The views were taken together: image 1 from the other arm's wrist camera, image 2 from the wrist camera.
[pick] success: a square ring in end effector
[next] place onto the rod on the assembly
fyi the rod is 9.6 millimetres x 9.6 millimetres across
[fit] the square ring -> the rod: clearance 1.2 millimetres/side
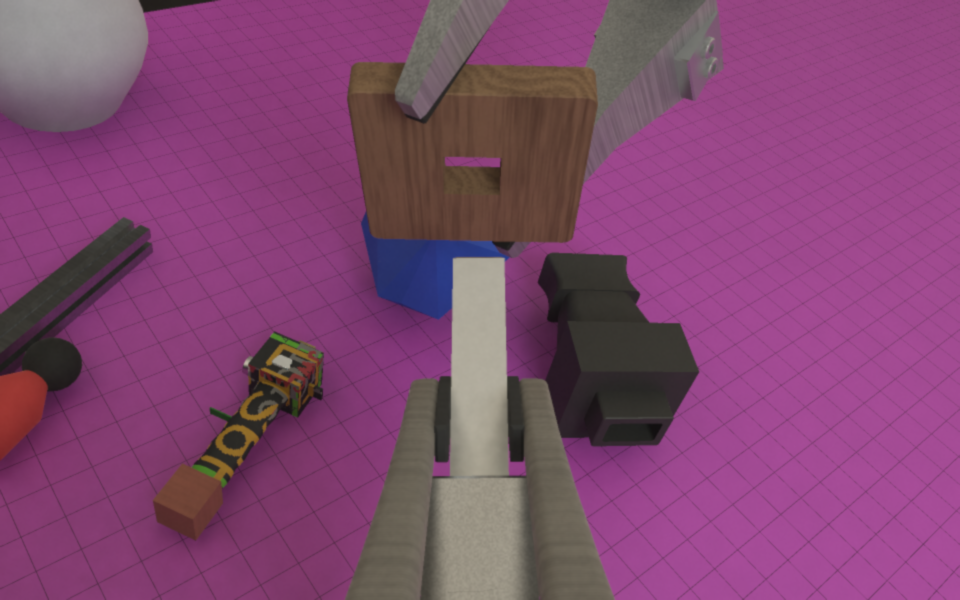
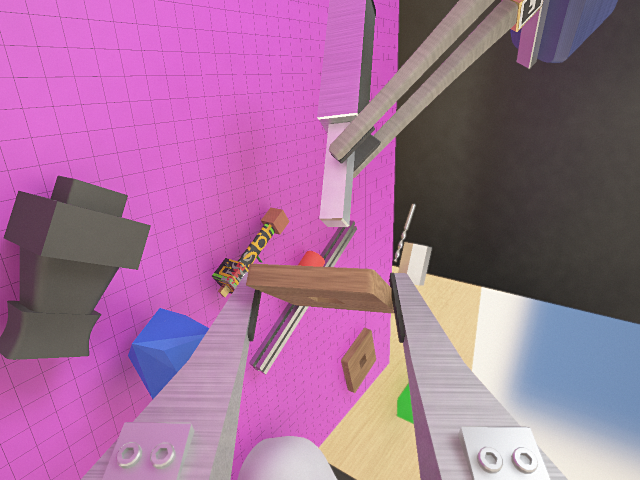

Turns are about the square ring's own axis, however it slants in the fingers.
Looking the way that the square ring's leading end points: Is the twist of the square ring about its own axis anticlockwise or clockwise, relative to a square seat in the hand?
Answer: Anticlockwise
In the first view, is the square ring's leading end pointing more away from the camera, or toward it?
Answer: Toward
